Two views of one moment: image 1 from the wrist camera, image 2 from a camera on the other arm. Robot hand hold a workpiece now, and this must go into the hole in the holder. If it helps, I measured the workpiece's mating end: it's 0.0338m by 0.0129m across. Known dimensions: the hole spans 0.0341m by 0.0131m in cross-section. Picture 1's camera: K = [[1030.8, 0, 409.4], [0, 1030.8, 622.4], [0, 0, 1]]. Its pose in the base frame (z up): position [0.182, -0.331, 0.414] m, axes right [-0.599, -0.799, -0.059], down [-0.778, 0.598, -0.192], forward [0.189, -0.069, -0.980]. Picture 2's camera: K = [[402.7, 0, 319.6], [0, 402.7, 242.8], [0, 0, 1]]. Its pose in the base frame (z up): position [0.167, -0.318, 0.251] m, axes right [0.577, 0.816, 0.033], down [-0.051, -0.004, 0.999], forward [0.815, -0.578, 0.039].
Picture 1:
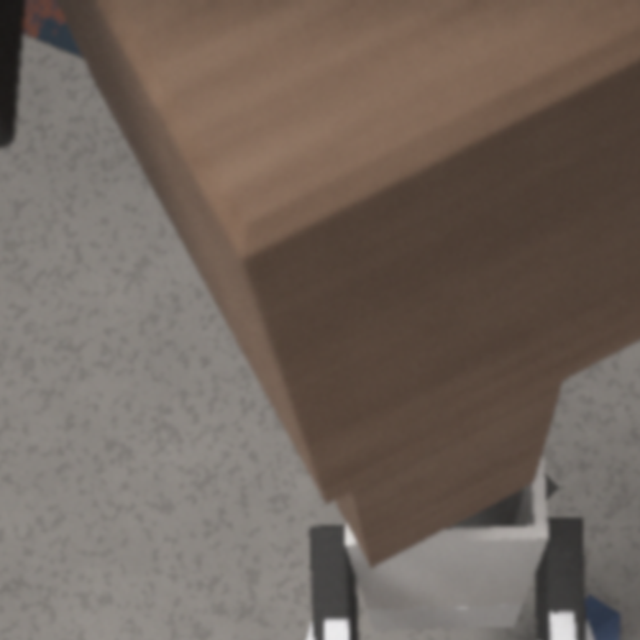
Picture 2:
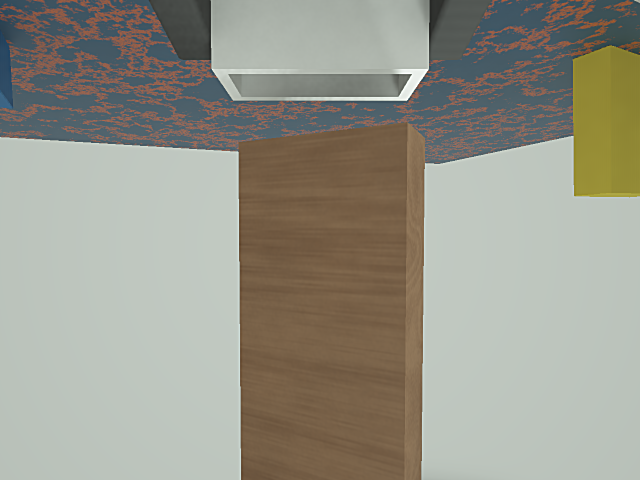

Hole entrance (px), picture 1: (445, 496)
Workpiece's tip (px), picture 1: (436, 495)
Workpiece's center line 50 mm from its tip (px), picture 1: (436, 378)
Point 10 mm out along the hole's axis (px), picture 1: (445, 479)
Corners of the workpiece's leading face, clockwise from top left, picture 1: (337, 508), (500, 423), (534, 481), (371, 568)
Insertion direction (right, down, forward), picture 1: [0.03, 0.19, 0.98]
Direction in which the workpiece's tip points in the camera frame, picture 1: [0.03, 0.19, 0.98]
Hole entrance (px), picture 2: (320, 86)
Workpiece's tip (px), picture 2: (329, 140)
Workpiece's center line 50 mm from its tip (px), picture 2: (329, 394)
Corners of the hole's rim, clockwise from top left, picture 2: (227, 73), (412, 73), (398, 96), (241, 96)
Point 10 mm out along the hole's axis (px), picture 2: (320, 136)
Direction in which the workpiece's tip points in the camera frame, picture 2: [0.00, -1.00, -0.04]
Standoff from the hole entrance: 11.4 mm
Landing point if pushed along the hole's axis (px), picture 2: (329, 80)
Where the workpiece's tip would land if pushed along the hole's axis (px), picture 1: (436, 513)
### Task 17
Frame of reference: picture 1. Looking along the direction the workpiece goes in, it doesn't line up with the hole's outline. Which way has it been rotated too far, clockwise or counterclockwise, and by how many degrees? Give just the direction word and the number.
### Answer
counterclockwise 27
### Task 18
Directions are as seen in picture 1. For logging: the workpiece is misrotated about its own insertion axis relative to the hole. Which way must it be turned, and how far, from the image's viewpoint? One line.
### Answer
clockwise 27 degrees
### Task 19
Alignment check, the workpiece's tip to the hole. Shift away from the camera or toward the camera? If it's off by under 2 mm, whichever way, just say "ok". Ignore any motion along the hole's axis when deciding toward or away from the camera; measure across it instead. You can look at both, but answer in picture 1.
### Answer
Away
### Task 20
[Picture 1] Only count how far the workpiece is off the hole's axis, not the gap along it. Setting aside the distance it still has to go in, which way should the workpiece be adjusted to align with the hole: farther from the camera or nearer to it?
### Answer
Farther
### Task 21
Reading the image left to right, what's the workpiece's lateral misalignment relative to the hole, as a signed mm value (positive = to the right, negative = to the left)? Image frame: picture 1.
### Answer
-1.7 mm
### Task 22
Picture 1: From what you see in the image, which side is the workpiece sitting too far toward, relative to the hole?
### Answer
The left
